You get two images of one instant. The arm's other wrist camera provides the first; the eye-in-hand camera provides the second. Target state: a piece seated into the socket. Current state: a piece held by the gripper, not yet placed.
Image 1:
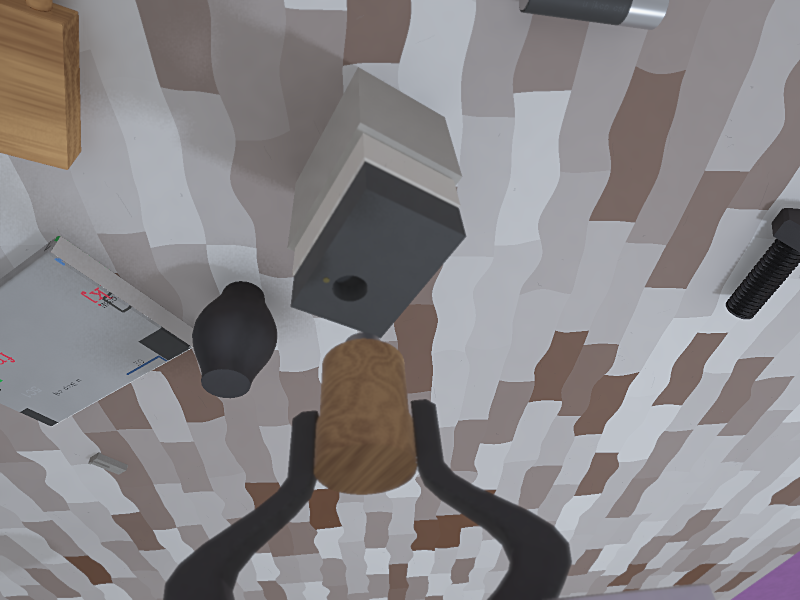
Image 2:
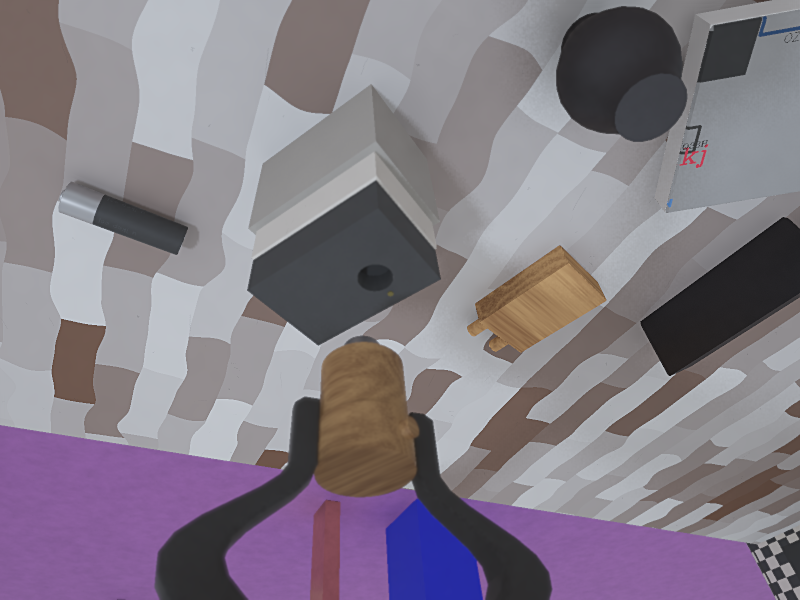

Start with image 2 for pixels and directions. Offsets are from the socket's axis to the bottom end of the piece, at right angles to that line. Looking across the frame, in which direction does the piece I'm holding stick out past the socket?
To the left.
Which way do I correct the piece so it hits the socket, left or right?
right
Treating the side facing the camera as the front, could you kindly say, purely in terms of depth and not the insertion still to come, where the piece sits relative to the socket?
Behind it
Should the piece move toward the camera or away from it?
toward
